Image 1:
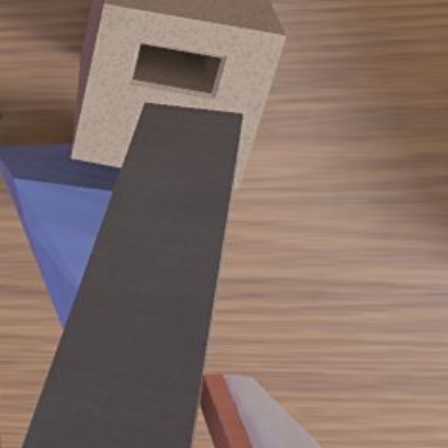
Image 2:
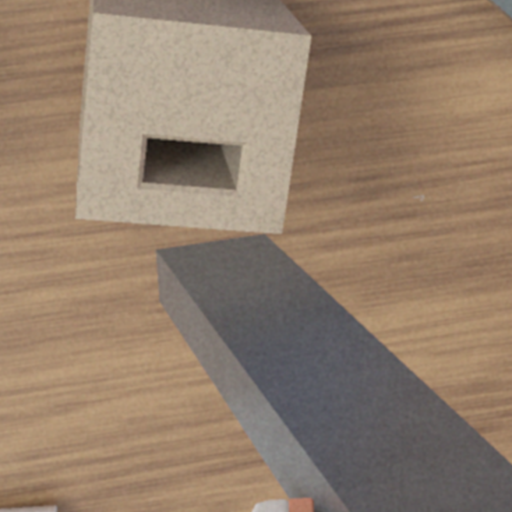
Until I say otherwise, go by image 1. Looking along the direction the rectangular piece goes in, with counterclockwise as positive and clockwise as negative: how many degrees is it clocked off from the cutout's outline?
9°
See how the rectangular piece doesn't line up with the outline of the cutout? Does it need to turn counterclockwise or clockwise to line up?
clockwise
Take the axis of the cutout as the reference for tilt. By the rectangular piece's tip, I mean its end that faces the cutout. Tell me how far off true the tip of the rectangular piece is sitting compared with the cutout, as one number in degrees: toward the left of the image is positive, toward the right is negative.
-11°
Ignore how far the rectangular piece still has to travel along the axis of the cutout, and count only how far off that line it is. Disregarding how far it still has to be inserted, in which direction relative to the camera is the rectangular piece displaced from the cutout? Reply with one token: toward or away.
toward
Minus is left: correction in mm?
-1 mm
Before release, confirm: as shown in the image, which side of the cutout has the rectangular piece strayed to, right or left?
Right
